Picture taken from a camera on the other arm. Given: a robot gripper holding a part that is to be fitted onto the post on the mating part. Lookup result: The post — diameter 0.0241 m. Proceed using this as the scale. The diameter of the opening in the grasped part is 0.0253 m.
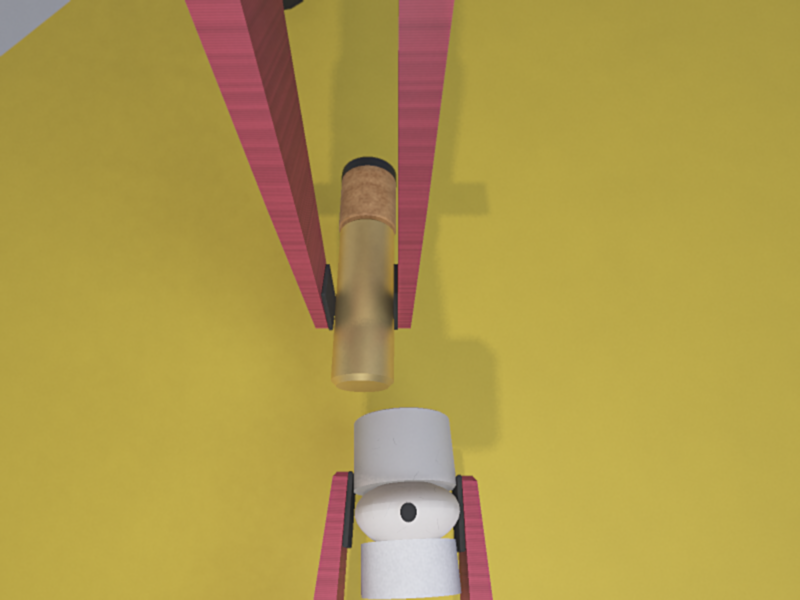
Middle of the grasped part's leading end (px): (401, 423)
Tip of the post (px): (362, 386)
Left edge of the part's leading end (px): (354, 424)
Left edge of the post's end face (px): (335, 386)
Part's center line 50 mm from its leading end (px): (410, 585)
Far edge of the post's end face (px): (363, 392)
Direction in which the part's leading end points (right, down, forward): [-0.04, -0.84, 0.53]
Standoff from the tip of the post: 13.3 mm
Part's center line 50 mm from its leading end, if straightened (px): (402, 582)
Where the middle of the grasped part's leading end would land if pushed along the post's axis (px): (401, 387)
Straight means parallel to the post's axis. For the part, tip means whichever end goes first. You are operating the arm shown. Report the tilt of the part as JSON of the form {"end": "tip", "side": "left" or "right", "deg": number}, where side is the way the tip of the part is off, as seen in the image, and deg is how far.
{"end": "tip", "side": "left", "deg": 2}
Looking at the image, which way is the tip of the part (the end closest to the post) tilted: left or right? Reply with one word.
left
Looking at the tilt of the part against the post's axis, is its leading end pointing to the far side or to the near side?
Far side
